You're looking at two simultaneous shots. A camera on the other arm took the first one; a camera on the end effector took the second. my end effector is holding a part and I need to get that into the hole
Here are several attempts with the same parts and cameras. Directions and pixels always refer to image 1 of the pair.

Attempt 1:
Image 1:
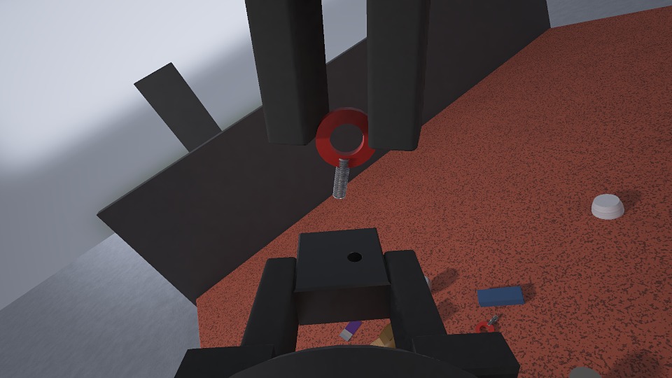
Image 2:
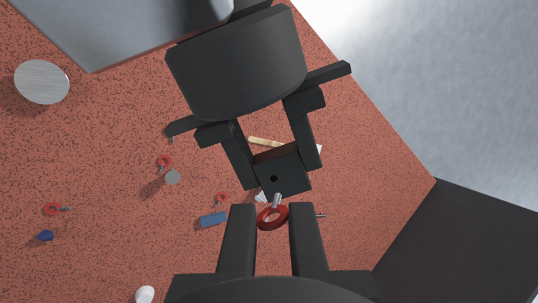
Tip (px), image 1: (339, 195)

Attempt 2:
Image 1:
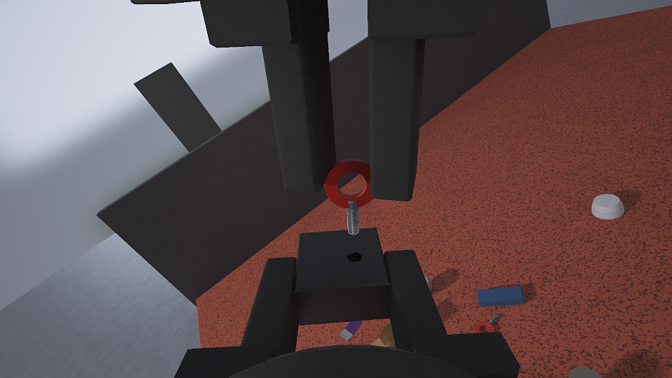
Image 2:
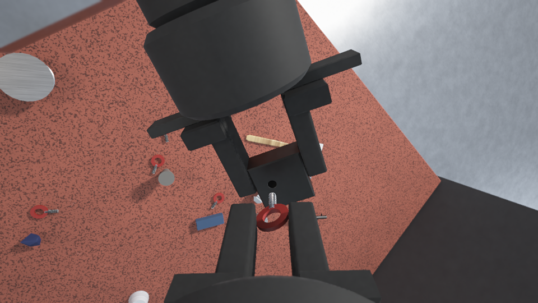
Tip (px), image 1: (353, 231)

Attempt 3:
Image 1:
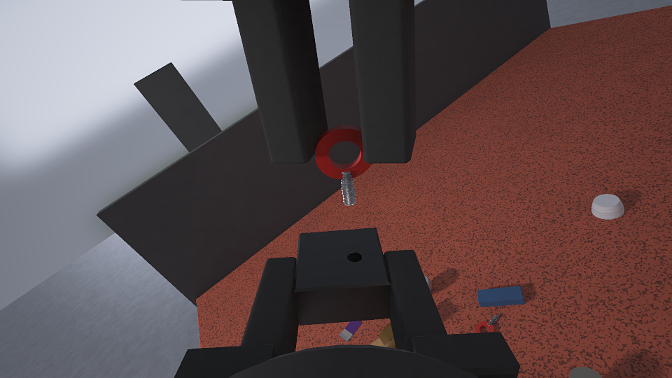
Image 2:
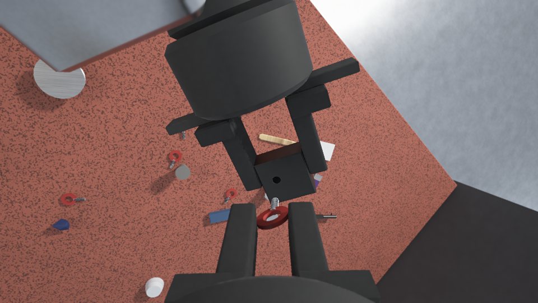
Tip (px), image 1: (349, 202)

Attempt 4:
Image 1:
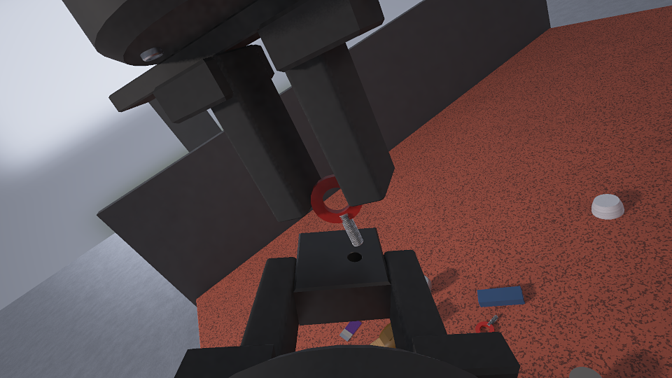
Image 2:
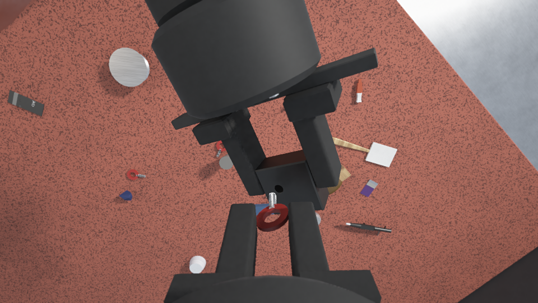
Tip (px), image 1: (358, 242)

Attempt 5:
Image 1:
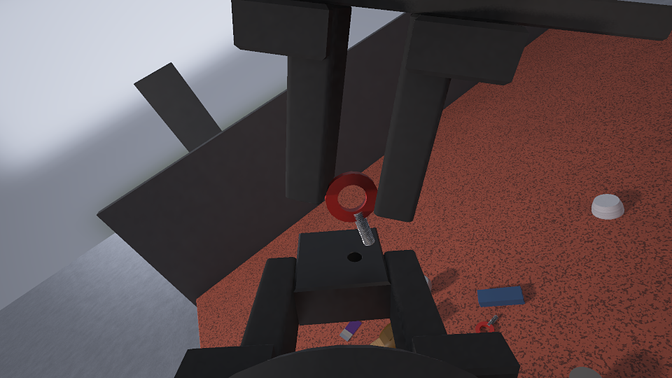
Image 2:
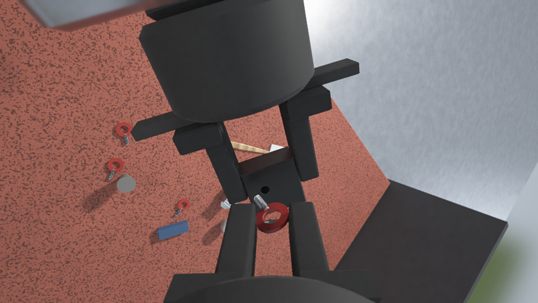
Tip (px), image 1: (369, 242)
